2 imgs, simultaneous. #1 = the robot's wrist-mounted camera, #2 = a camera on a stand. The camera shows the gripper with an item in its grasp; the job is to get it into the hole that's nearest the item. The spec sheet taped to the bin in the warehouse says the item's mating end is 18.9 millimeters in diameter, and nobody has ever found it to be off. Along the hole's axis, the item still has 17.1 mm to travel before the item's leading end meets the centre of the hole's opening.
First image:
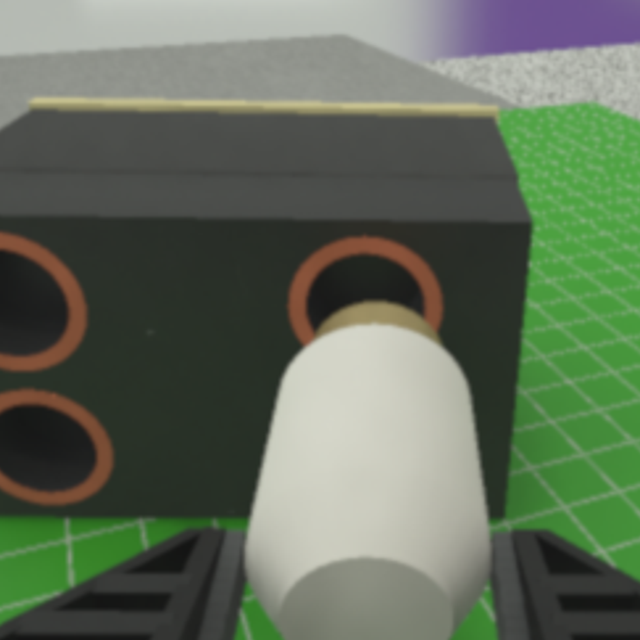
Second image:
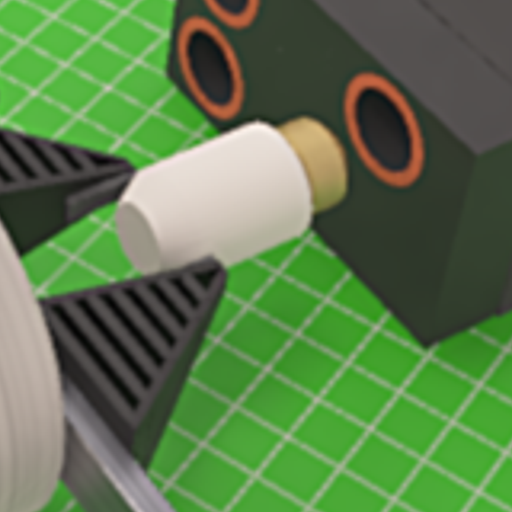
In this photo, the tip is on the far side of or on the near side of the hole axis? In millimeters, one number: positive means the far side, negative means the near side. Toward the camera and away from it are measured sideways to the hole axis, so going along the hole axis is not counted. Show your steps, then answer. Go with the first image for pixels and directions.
The first image: tip at [376, 352], hole at [365, 308]
The second image: tip at [327, 157], hole at [383, 130]
Let g be the gap along the axis, d the offset away from the first image's camera, and s the offset to the right in the first image
s ≈ 2.1 mm
In the first image it looks 6.2 mm out along the axis: 0.46 g + 0.89 d - 0.01 s = 6.2
In the second image it looks 12.8 mm out along the axis: 0.84 g + 0.45 d - 0.3 s = 12.8
Solving: g = 16.9 mm, d = -1.8 mm
Final answer: -1.8
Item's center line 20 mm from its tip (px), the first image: [373, 436]
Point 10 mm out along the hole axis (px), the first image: [363, 338]
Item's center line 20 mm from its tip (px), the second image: [250, 190]
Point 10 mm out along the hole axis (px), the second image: [346, 145]
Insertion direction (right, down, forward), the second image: [0.84, -0.30, 0.45]
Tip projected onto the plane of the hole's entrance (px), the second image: [391, 129]
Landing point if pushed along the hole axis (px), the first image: [378, 298]
